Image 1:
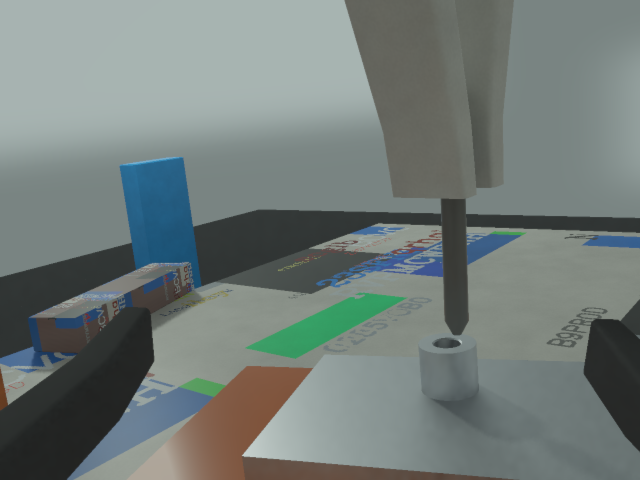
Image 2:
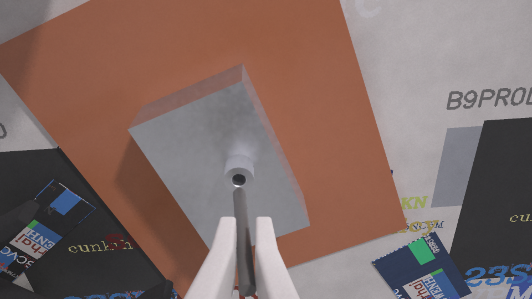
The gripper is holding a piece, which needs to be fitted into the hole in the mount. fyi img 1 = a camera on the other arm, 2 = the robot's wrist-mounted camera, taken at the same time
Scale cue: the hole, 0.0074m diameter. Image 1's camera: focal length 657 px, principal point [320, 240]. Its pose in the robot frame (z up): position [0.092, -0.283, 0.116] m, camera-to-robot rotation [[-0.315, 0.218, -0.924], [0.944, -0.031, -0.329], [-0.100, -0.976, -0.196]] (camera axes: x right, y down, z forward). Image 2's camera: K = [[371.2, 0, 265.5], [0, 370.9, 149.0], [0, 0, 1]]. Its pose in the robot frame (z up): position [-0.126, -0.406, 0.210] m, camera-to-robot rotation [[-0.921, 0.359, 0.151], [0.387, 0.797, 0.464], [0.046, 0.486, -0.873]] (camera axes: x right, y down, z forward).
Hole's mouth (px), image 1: [447, 342]
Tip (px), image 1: [457, 334]
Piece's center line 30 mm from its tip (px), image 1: [453, 223]
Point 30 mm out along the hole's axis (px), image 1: [440, 235]
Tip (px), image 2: [238, 188]
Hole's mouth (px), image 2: [238, 180]
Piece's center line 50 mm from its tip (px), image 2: [245, 261]
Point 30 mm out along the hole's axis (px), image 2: [237, 217]
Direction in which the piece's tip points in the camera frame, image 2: [-0.11, -0.48, 0.87]
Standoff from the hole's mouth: 3.0 mm
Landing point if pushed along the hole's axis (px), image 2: [239, 185]
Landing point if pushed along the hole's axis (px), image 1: [457, 344]
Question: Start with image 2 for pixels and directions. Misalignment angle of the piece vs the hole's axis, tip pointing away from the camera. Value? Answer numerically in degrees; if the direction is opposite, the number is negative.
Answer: 0
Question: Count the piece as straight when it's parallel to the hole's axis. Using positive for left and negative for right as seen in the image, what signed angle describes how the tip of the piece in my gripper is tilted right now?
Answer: 4°
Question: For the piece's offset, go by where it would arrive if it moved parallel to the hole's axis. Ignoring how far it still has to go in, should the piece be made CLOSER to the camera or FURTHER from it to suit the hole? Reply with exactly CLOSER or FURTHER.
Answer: CLOSER
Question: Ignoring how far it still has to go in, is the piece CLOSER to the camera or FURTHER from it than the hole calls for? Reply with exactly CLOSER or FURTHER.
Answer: FURTHER
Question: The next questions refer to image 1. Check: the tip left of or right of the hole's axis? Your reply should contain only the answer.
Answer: Right
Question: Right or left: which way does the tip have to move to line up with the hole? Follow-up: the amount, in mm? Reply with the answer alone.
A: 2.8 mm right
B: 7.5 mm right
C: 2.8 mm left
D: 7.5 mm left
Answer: C
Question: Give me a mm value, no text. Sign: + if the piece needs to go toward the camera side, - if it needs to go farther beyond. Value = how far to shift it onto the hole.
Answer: -1.7
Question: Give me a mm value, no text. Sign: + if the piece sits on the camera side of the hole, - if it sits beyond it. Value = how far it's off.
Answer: 1.7
